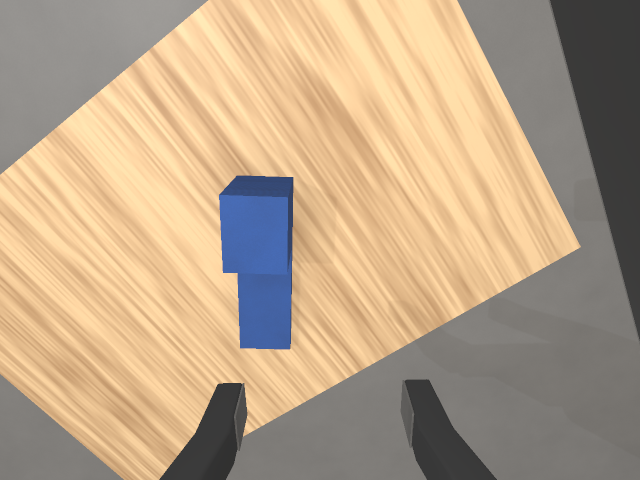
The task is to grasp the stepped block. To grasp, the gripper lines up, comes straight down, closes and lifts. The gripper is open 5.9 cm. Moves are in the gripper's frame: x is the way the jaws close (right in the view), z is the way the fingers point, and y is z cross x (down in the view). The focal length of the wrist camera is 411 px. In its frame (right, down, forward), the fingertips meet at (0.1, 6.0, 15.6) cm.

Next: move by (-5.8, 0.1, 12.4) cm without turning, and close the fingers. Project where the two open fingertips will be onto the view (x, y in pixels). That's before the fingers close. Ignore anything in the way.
(189, 269) and (278, 267)

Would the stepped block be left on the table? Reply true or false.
true

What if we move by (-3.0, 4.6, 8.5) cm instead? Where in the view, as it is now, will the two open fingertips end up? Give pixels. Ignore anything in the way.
(226, 361) and (322, 359)

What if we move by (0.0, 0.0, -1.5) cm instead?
(238, 429) and (409, 426)

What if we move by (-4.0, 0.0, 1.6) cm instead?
(156, 373) and (297, 370)

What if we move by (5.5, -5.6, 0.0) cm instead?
(397, 259) and (575, 255)

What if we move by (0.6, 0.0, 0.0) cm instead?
(262, 398) and (418, 395)

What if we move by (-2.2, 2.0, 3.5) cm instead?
(214, 381) and (338, 379)

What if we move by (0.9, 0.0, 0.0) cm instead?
(269, 398) and (424, 395)

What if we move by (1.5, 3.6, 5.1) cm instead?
(296, 384) and (408, 382)
